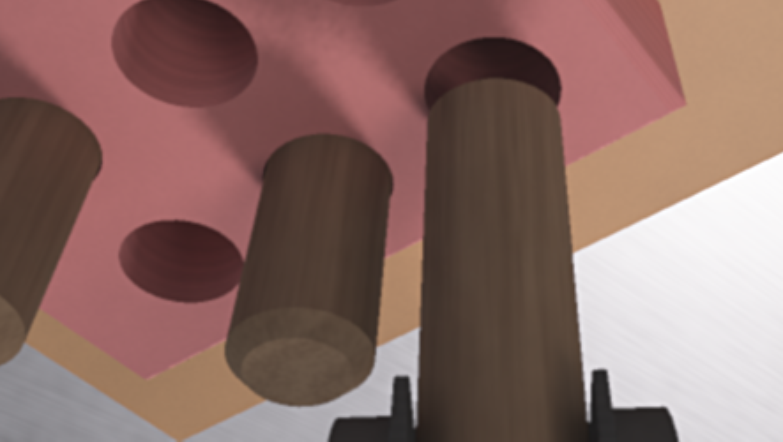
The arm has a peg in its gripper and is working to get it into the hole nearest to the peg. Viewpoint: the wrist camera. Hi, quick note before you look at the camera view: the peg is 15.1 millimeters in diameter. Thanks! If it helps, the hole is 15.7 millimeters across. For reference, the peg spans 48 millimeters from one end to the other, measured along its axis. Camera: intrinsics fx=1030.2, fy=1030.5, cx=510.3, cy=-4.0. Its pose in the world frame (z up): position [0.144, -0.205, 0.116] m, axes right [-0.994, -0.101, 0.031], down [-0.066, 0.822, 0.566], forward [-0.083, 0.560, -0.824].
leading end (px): (493, 111)
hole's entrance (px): (493, 92)
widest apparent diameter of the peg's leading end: 97 px
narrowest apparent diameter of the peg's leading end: 65 px
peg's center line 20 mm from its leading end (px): (497, 262)
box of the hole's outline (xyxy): [424, 36, 561, 143]
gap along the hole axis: 0.8 mm
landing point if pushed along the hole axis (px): (493, 106)
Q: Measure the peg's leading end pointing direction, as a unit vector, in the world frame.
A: [0.01, -0.13, -0.99]
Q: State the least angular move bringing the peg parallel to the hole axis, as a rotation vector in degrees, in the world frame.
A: [7, 1, 0]
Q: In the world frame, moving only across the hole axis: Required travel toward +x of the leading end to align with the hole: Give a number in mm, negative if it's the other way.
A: 0.3
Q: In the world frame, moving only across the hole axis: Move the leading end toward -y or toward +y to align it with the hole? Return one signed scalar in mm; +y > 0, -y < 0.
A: -2.2
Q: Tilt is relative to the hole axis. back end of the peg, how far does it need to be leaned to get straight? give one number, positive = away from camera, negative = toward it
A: -8°
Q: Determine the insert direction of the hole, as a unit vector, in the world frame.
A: [0.00, 0.00, -1.00]
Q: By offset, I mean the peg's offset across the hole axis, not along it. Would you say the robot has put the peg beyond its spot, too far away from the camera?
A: Yes
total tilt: 8°
